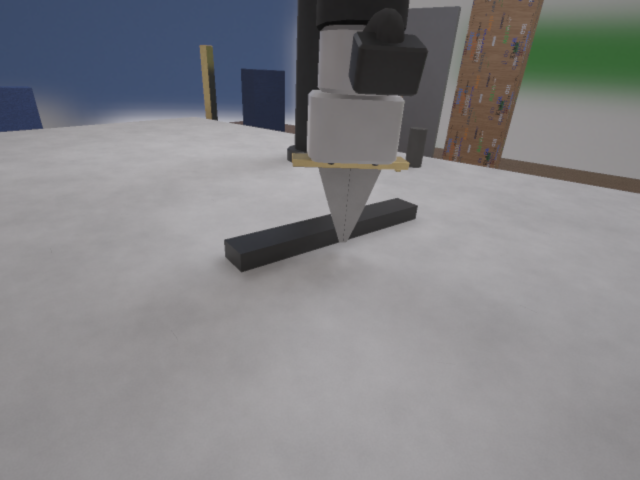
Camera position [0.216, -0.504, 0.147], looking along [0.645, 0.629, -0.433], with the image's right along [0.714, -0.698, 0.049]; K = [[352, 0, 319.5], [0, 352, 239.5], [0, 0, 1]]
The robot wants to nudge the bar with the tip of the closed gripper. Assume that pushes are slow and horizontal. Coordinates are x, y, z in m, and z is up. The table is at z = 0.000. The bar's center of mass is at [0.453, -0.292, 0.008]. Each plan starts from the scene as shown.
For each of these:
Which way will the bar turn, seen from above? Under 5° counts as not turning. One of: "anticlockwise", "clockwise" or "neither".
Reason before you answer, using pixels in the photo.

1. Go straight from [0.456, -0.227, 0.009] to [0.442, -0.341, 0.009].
Center of mass: [334, 227]
Path: [294, 207] to [366, 247]
Looking along the push, its line passes 0.005 m right of the center of mass.
Pushing on the right turns it counterclockwise.
Answer: anticlockwise

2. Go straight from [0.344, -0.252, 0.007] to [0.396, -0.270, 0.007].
Center of mass: [334, 227]
Path: [213, 246] to [275, 237]
Looking along the push, its line passes 0.001 m left of the center of mass.
That leaves almost no lever to turn it.
Answer: neither
